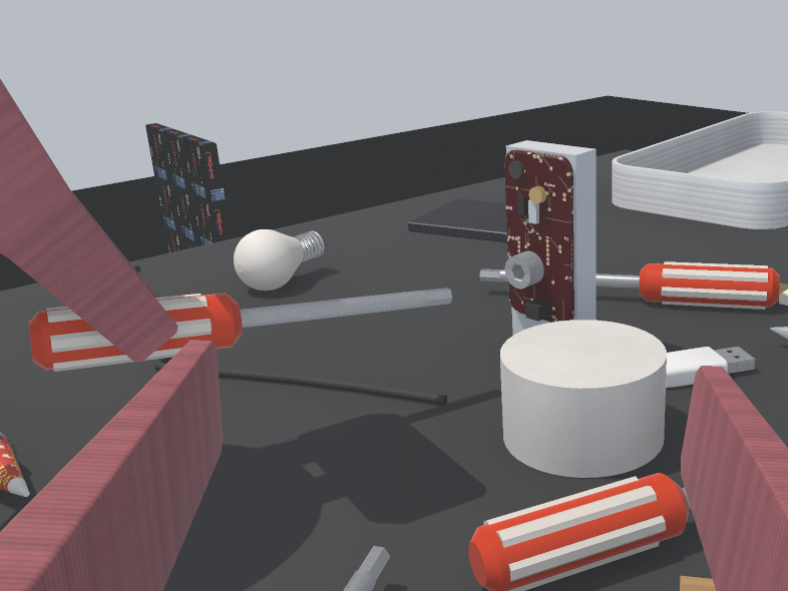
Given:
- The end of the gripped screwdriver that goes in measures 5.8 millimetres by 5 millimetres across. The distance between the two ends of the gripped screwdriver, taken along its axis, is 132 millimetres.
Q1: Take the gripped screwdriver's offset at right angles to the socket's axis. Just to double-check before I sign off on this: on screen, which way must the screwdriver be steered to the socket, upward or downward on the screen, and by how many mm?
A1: Downward, 1.7 mm

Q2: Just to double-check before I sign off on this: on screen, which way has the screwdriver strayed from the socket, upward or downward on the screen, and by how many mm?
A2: Upward, 1.7 mm

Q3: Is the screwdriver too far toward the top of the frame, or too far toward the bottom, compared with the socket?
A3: Too far toward the top

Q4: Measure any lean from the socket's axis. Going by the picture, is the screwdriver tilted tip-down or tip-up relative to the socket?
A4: tip-down

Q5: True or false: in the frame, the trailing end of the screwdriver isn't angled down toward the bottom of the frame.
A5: True

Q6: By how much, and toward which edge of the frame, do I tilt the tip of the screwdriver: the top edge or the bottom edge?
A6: 15° toward the top edge

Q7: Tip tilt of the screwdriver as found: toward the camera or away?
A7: As found, the tip is tilted 15° toward the camera.
